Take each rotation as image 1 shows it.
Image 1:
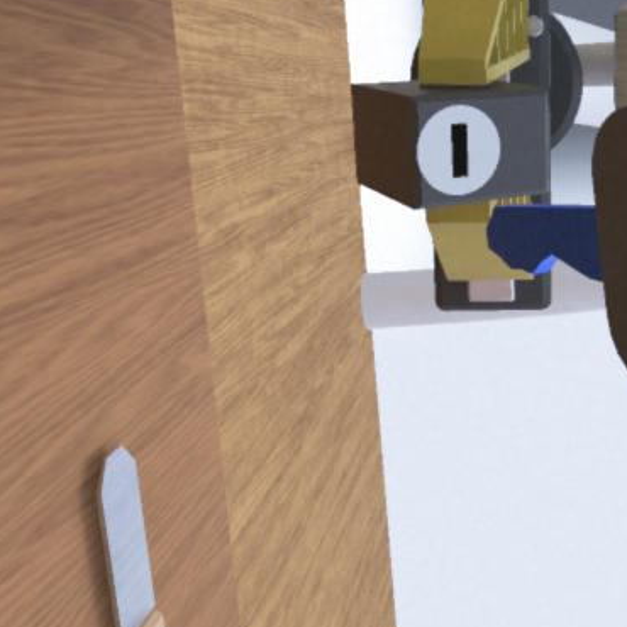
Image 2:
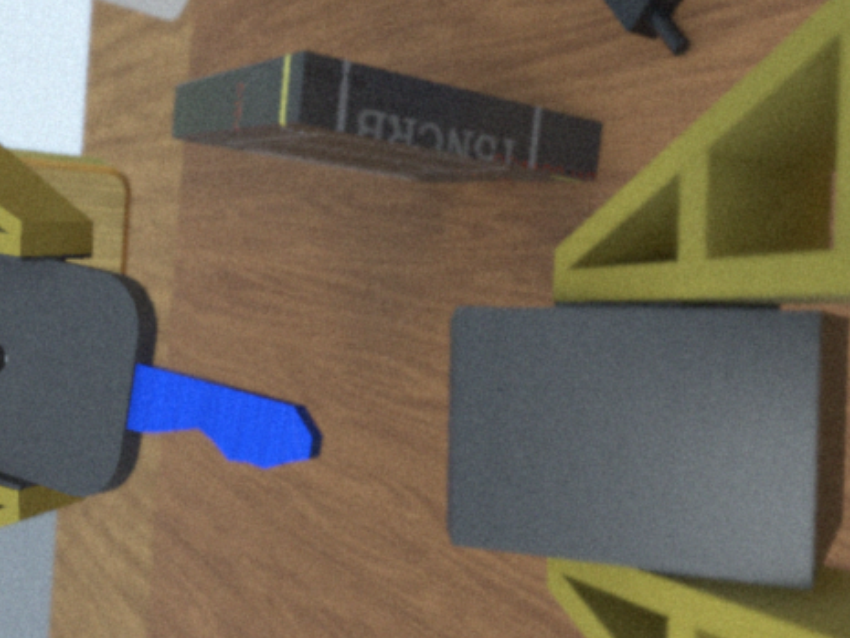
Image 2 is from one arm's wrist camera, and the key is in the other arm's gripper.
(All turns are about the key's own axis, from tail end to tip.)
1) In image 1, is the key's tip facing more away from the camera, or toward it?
away
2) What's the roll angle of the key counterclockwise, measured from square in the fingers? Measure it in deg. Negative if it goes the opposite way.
+7
